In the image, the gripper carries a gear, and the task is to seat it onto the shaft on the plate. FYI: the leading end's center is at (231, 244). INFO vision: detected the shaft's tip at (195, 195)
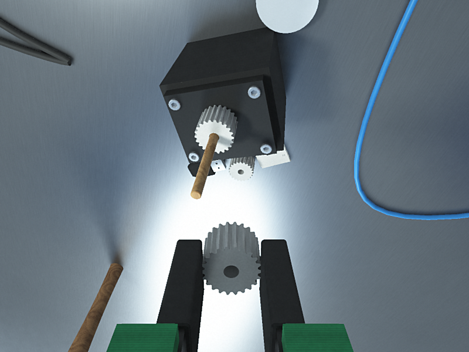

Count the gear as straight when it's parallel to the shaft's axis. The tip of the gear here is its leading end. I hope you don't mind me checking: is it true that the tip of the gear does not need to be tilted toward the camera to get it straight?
No
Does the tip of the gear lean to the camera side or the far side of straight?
It leans to the far side, by 17°.
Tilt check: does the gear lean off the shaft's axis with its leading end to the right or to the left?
Left
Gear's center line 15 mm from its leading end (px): (231, 269)
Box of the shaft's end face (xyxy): [190, 191, 201, 199]
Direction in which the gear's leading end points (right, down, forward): [0.00, -0.42, 0.91]
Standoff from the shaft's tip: 22 mm
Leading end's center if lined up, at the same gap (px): (183, 233)
